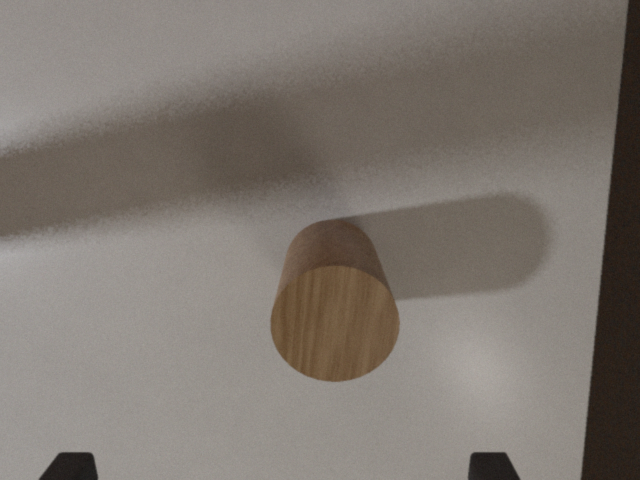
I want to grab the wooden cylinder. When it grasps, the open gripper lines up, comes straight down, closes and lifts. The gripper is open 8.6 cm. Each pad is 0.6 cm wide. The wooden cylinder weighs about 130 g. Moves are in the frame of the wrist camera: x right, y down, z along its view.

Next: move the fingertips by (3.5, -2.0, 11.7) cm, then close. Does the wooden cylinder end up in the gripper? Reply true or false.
false

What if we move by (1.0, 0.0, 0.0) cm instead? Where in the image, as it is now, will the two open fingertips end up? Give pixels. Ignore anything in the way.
(138, 463) and (509, 463)

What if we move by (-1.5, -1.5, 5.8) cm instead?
(139, 341) and (371, 340)

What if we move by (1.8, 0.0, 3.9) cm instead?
(217, 400) and (481, 400)

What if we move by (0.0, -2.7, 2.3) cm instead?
(140, 329) and (439, 328)

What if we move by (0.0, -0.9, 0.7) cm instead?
(110, 415) and (456, 414)
